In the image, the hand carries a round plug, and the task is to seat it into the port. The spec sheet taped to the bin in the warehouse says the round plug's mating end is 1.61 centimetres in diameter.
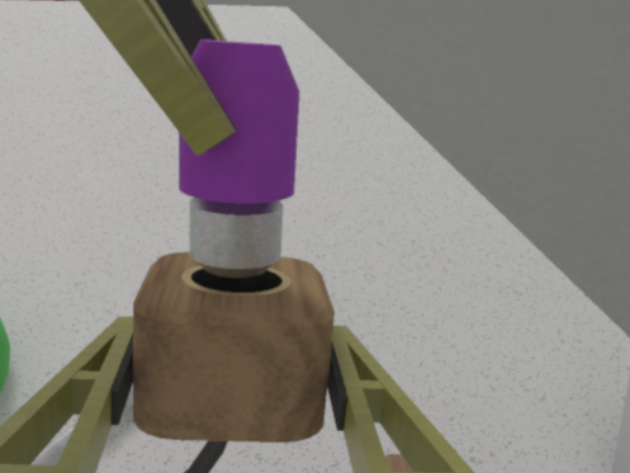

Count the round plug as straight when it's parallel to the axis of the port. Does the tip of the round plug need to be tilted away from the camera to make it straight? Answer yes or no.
no

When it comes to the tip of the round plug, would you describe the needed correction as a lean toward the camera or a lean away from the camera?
Toward

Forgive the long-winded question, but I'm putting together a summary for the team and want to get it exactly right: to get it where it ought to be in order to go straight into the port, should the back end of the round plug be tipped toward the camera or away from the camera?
Away

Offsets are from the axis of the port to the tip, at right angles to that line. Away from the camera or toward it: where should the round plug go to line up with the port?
Away from it
